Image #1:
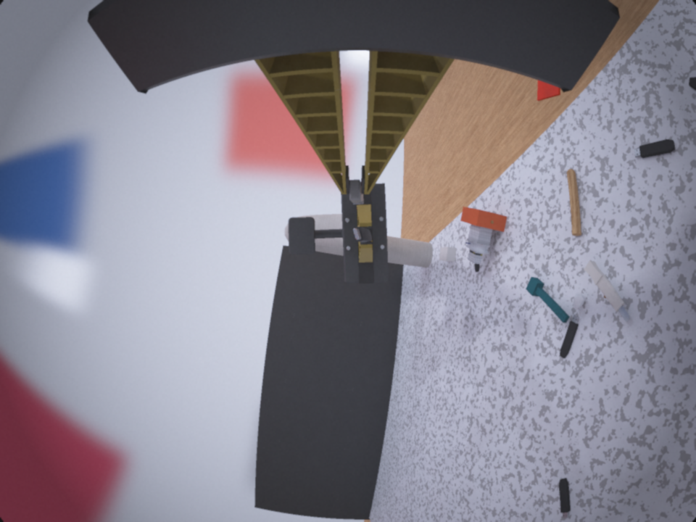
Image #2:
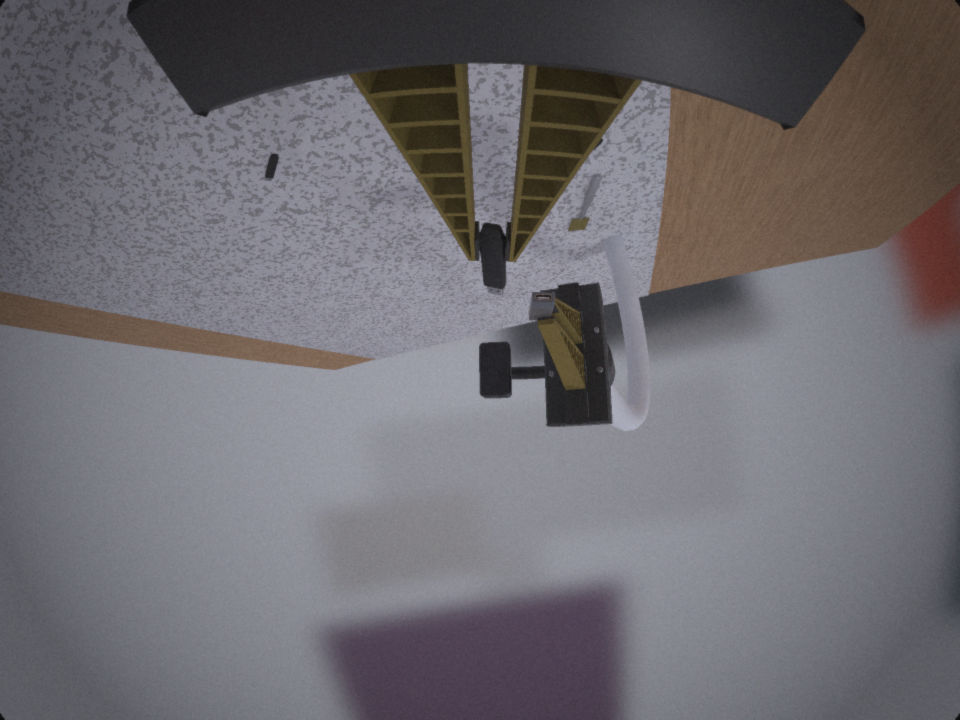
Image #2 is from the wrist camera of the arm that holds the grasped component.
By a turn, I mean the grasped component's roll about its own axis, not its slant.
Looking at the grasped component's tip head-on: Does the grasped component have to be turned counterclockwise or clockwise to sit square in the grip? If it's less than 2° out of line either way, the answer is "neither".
clockwise
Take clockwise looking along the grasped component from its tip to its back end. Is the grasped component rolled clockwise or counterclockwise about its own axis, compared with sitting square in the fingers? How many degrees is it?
counterclockwise, 15°
